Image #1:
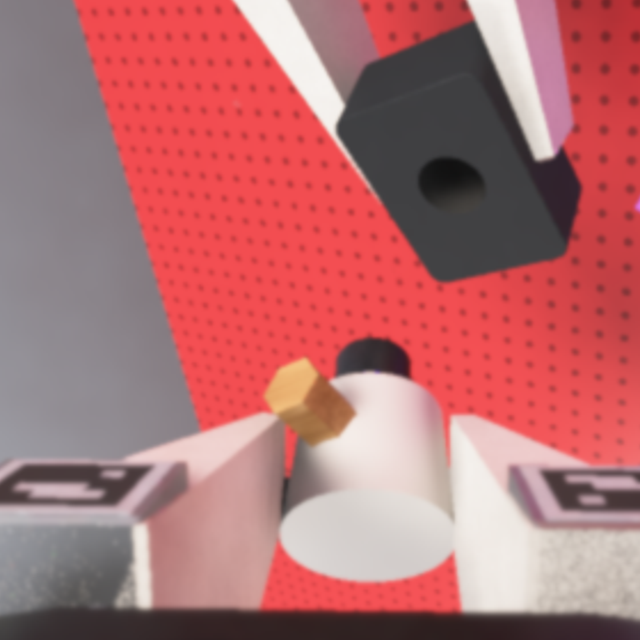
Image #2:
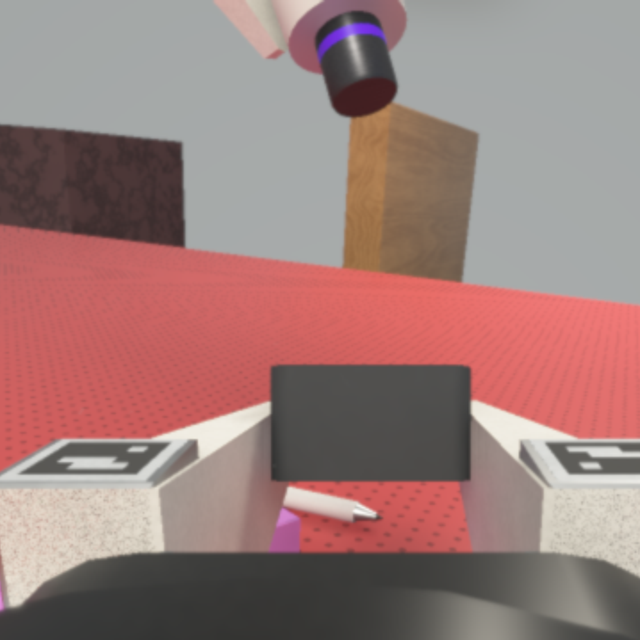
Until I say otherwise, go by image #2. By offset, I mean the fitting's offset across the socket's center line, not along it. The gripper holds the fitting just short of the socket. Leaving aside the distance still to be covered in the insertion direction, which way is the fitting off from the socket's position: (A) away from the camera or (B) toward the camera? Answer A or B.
B
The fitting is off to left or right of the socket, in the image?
Left
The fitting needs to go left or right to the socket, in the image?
Right
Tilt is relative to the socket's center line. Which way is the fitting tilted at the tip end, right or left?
Right
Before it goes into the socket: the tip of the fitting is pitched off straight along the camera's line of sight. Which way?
Toward the lens
